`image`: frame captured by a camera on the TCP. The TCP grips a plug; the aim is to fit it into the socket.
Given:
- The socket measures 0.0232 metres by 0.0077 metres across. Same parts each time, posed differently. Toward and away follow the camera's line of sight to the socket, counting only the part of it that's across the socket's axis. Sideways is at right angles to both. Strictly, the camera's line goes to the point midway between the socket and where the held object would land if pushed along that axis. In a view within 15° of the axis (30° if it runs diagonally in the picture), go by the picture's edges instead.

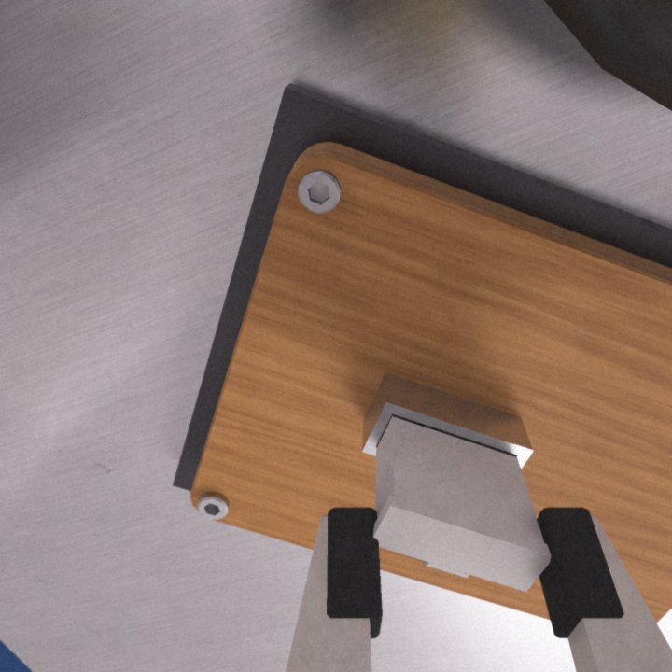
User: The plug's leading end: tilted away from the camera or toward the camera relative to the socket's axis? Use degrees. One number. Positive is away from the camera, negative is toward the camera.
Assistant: 0
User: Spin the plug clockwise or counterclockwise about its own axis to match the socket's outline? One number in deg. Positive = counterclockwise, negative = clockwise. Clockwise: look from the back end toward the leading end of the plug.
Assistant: 0
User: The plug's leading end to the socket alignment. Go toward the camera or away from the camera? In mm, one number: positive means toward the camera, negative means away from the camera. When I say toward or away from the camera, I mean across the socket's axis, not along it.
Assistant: 0
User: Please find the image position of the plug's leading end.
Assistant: (446, 452)
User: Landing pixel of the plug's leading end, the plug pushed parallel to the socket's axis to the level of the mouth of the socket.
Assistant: (446, 451)

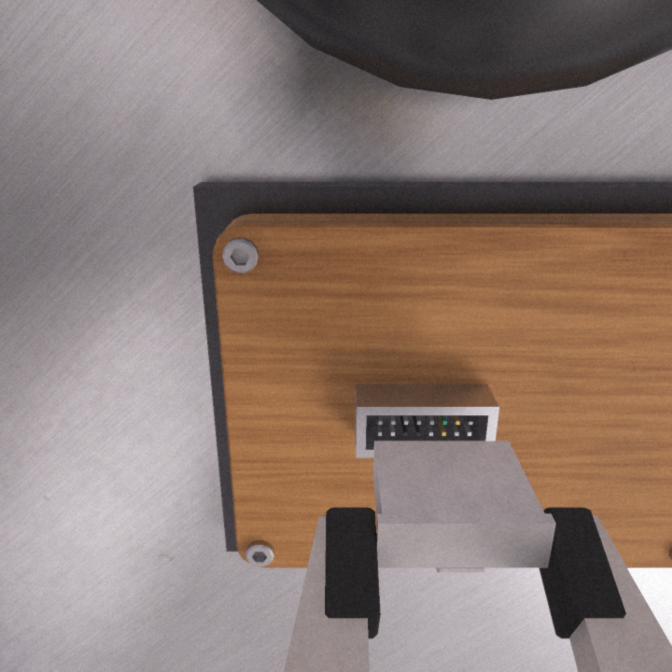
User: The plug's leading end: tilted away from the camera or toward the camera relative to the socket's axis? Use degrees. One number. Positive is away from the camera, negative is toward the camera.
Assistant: 0
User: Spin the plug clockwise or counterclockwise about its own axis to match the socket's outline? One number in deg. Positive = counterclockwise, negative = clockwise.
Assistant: 0
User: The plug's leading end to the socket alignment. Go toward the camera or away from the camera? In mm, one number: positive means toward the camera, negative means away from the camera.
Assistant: -1
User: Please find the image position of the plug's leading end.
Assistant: (439, 458)
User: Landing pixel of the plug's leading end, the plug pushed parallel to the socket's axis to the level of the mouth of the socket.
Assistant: (430, 425)

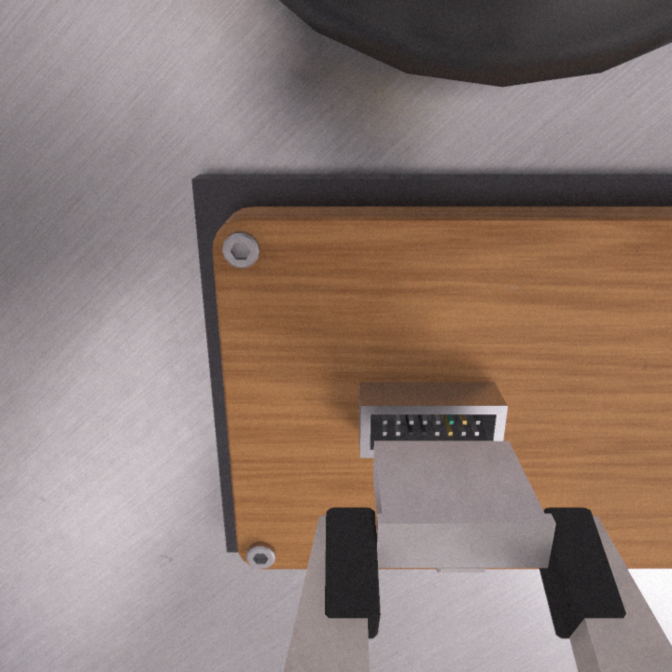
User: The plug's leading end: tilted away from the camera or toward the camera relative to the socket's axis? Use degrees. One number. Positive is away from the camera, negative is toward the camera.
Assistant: 0
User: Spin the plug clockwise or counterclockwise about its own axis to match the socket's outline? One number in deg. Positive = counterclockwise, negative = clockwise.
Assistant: 0
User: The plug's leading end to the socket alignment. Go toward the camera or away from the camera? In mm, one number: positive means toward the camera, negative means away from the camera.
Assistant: 0
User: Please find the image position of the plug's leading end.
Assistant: (439, 458)
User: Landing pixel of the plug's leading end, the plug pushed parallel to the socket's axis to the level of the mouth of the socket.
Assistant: (432, 432)

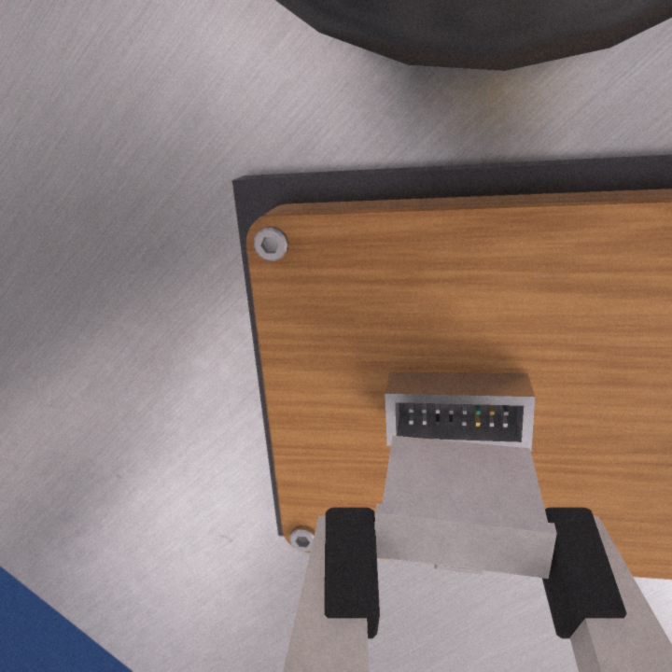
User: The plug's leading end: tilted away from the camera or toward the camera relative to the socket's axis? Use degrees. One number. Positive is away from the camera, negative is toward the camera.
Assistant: 0
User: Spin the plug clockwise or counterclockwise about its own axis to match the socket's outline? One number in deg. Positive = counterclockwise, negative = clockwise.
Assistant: +4
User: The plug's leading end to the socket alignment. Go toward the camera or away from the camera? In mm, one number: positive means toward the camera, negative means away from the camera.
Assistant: +2
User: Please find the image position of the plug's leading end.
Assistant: (458, 459)
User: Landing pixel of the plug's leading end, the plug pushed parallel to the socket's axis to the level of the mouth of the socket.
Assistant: (457, 431)

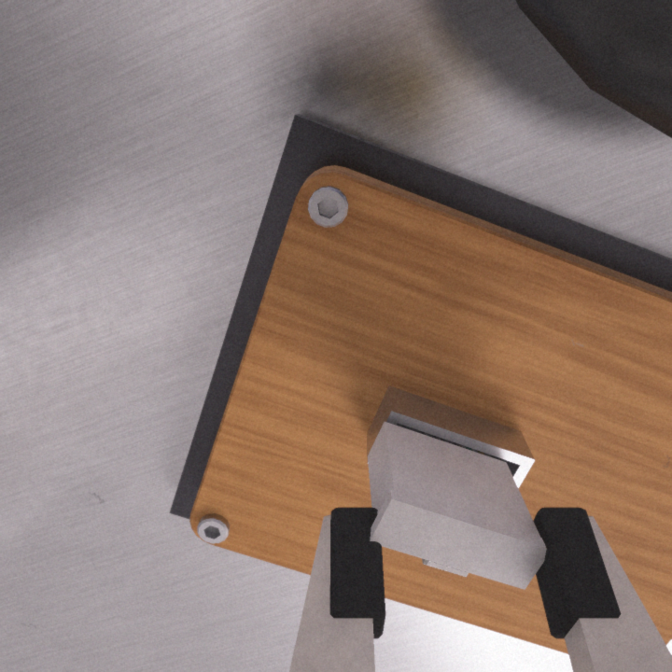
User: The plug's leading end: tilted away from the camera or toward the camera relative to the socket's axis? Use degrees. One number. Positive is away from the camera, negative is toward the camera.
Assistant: -1
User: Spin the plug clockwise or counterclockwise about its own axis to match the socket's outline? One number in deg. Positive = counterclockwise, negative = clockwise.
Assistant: +1
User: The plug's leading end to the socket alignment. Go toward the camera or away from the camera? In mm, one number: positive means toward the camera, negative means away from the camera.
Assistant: -2
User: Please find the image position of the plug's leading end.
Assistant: (436, 458)
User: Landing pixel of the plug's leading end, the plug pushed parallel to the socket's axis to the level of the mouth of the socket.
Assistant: (436, 456)

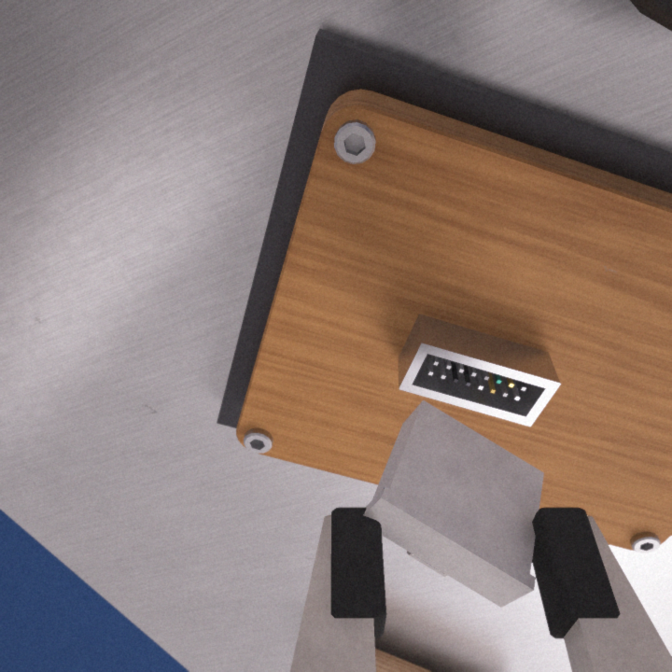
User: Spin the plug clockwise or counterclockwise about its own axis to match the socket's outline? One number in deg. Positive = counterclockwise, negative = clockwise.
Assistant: +7
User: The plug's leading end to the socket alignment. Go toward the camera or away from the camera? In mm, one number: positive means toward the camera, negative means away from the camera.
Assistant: +2
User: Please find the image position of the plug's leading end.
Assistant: (471, 446)
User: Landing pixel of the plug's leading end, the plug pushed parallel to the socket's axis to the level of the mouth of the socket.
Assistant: (463, 395)

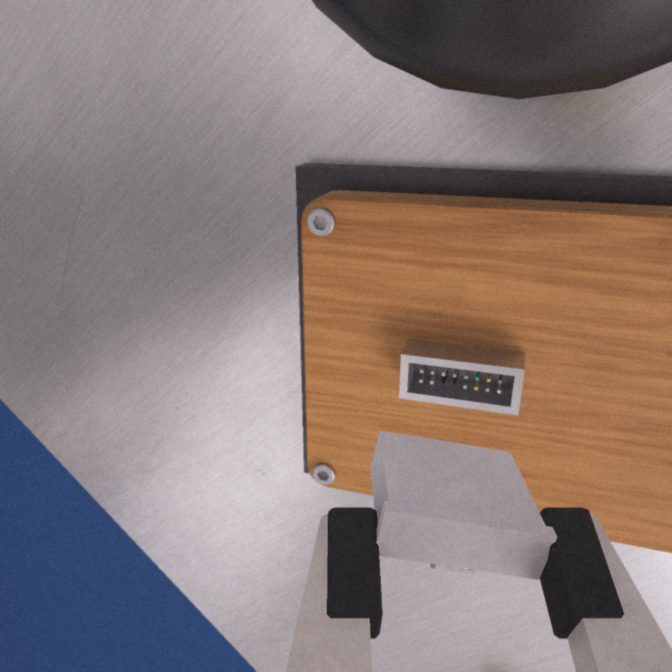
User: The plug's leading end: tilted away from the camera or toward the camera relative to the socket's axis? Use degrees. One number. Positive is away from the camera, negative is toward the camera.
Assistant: +2
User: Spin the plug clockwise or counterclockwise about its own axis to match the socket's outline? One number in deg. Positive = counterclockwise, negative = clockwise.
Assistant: +11
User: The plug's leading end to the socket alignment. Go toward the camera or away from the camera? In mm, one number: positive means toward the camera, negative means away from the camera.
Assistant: -2
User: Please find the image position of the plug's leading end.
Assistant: (439, 458)
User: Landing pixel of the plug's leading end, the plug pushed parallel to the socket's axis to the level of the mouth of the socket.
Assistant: (459, 376)

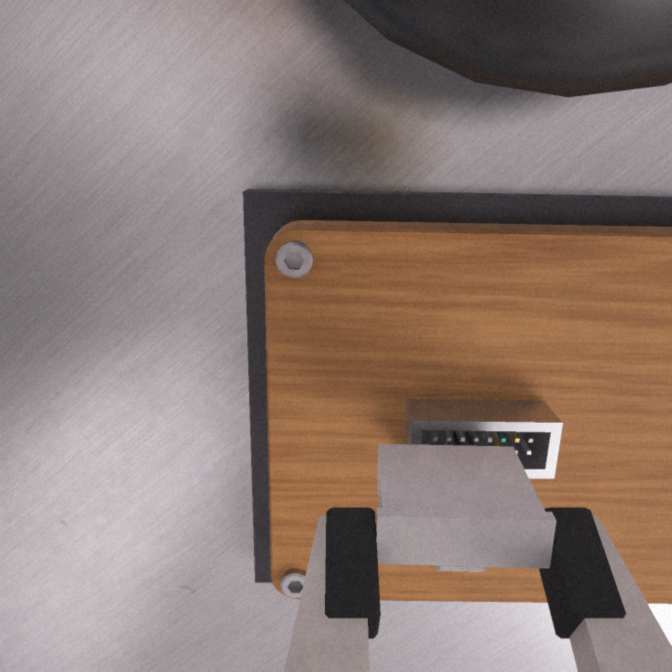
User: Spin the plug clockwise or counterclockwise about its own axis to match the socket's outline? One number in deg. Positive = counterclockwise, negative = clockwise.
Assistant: -1
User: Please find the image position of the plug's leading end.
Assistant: (443, 463)
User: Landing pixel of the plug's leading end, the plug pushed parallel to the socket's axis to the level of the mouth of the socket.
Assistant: (439, 451)
